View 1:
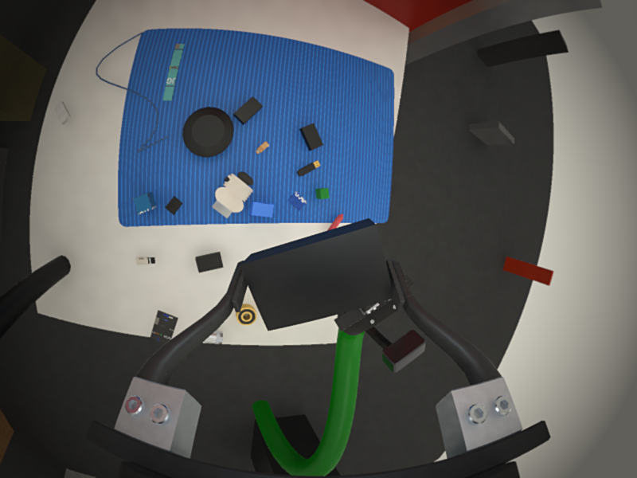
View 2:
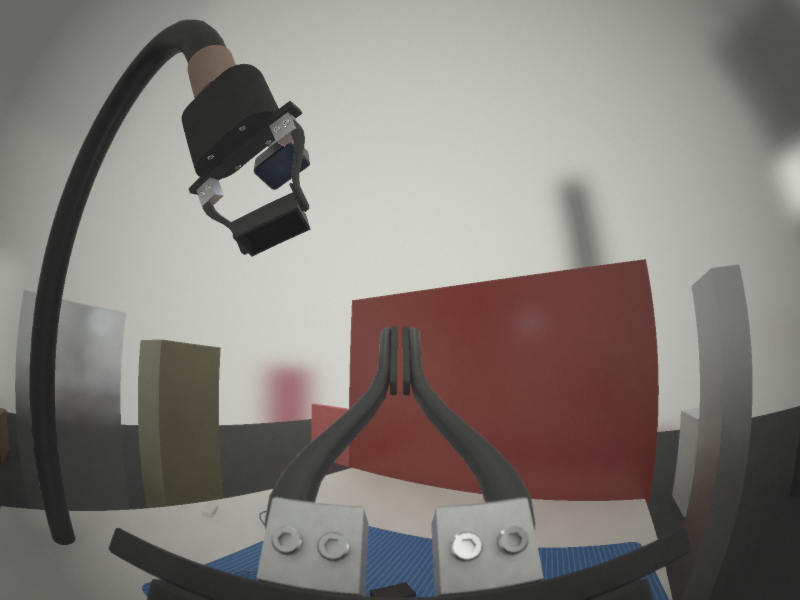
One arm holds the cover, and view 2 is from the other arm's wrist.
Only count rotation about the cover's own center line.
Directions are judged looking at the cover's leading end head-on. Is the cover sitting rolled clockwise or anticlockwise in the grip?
clockwise

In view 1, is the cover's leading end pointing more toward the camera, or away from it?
away

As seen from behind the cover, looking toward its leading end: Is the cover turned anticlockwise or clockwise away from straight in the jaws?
anticlockwise

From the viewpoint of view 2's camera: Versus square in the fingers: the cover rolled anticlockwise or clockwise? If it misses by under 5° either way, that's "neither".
clockwise

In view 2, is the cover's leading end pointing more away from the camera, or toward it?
toward
